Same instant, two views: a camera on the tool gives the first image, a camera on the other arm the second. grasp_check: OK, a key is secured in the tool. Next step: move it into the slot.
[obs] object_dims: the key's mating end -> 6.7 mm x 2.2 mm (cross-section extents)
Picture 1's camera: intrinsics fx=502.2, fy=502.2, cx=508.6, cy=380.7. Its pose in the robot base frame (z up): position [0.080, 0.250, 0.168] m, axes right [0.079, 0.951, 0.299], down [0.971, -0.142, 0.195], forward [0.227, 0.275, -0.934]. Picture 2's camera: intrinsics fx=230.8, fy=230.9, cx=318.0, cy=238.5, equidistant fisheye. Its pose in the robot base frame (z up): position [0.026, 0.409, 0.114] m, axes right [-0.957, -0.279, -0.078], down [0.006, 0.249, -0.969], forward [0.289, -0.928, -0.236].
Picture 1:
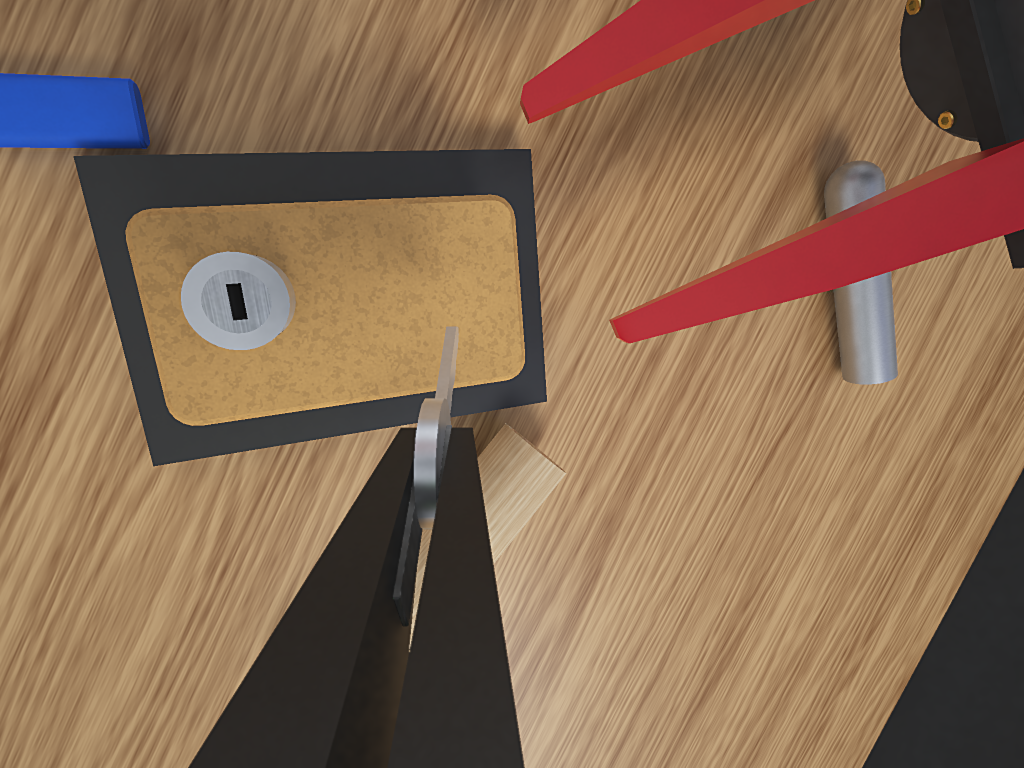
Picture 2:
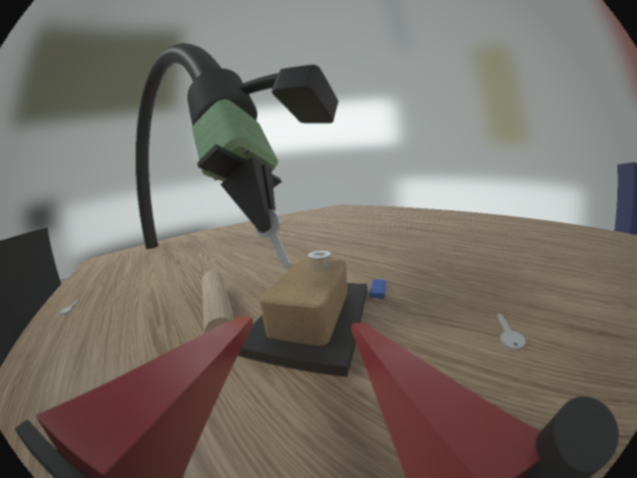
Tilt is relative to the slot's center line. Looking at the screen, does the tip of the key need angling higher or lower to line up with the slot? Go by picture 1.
Lower

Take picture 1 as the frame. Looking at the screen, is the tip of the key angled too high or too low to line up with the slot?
Too high

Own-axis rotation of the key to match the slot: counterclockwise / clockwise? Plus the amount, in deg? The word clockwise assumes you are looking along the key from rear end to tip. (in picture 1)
0°

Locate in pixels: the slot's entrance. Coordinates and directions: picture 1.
[237, 301]

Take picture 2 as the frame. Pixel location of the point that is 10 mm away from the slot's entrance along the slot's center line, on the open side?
[318, 242]

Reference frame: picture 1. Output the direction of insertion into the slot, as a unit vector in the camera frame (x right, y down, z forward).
[-0.30, -0.19, 0.93]

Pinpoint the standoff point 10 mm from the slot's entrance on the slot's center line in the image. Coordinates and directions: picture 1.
[225, 304]

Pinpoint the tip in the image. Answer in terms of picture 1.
[453, 330]

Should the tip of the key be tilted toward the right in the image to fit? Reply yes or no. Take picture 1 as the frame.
no

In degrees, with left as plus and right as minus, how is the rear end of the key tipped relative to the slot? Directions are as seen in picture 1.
+15°

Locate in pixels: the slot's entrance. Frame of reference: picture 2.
[319, 254]

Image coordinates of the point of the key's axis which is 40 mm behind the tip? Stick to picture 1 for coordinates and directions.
[433, 473]

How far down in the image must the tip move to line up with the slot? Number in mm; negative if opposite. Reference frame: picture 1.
-6.9

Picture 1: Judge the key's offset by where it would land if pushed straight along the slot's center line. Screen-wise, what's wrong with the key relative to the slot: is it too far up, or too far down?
It's too far down on the screen.

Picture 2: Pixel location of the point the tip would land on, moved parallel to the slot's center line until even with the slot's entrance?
[288, 272]

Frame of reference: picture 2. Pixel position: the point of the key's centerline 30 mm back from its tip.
[271, 232]

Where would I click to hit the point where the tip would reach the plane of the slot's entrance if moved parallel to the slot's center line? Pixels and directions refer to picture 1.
[451, 329]

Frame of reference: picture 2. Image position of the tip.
[288, 269]

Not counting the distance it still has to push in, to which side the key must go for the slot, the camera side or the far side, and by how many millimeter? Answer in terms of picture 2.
To the far side, 36.2 mm.

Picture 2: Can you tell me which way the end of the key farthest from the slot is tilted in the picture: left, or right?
Left

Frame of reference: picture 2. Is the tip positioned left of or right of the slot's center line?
Left

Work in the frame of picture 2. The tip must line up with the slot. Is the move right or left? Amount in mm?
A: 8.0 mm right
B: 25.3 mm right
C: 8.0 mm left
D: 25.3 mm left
B
